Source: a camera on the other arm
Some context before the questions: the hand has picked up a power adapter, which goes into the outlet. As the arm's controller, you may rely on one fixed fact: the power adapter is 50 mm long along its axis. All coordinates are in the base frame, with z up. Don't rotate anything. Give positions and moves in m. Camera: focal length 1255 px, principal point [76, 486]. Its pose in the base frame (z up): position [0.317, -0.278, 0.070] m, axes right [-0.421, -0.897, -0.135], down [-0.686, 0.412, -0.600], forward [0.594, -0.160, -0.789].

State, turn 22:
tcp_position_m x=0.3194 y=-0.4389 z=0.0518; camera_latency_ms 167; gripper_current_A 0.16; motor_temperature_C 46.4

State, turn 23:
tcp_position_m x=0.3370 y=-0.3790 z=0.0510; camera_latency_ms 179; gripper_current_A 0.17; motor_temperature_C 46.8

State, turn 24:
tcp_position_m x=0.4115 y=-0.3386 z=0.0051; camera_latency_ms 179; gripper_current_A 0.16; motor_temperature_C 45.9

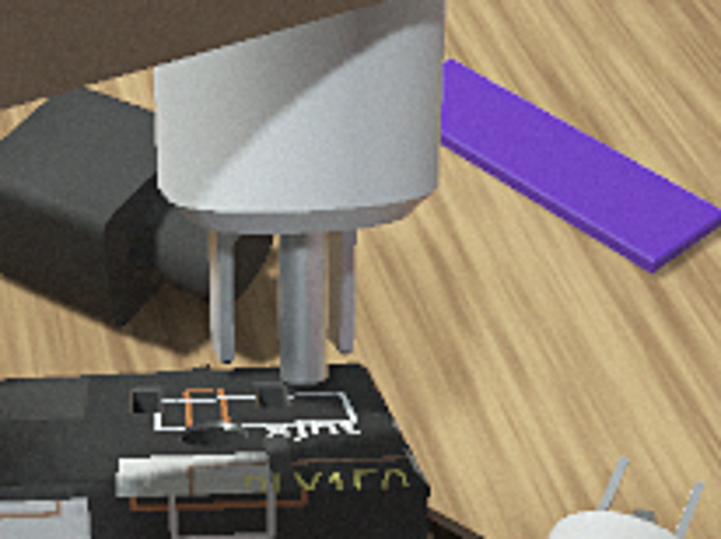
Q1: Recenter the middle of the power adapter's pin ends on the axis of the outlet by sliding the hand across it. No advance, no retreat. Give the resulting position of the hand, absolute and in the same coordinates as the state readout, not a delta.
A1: x=0.4077 y=-0.3273 z=0.0105
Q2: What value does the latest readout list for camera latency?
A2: 179 ms
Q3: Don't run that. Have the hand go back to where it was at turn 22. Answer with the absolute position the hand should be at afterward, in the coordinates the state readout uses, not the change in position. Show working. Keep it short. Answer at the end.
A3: Now at x=0.4115 y=-0.3386 z=0.0051
Move by x=-0.0921 y=-0.1003 z=0.0467
x: 0.4115 - 0.0921 = 0.3194
y: -0.3386 - 0.1003 = -0.4389
z: 0.0051 + 0.0467 = 0.0518
Answer: x=0.3194 y=-0.4389 z=0.0518
